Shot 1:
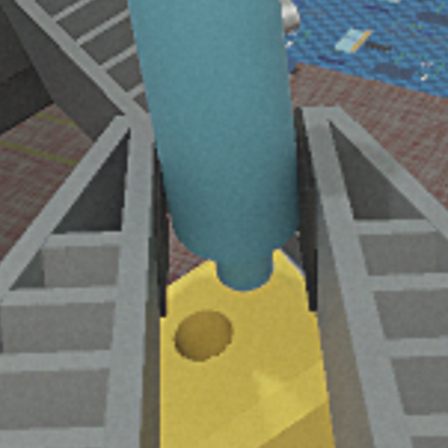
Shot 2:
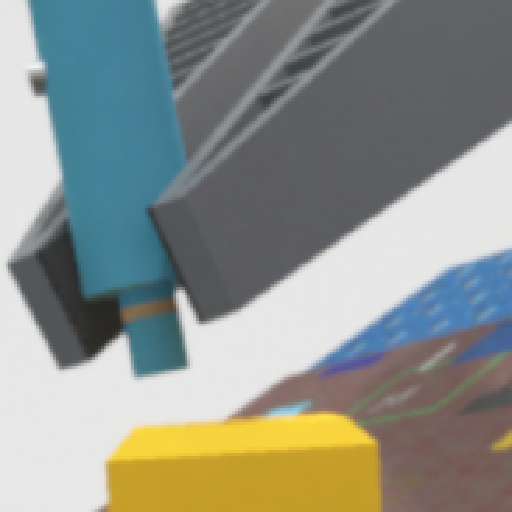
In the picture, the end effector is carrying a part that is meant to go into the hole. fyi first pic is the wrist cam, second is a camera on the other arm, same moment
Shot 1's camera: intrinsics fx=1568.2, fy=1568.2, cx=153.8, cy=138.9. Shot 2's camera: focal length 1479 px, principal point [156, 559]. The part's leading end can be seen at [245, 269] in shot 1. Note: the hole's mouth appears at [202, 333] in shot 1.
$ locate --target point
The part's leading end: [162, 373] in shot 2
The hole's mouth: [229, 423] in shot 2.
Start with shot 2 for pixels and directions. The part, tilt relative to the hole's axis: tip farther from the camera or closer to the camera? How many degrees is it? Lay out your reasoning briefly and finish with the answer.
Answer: If it were straight, the part would be seen about 90° from end-on
It's seen about 91° from end-on
Its back end leans 91 - 90 = 1° farther from the camera, so its tip points closer to the camera
Final answer: 1° closer
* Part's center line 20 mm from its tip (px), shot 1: [223, 127]
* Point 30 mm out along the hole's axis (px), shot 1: [121, 142]
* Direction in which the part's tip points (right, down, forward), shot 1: [0.14, 0.69, 0.71]
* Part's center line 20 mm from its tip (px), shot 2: [123, 171]
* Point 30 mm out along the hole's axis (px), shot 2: [211, 113]
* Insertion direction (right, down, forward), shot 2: [0.06, 0.99, 0.12]
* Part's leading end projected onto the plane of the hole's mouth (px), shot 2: [165, 427]
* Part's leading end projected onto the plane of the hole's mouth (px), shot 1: [256, 300]

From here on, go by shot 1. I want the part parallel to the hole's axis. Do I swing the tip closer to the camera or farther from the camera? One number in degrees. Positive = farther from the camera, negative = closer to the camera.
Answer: 1

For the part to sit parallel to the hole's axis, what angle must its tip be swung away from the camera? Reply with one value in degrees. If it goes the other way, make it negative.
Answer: 1
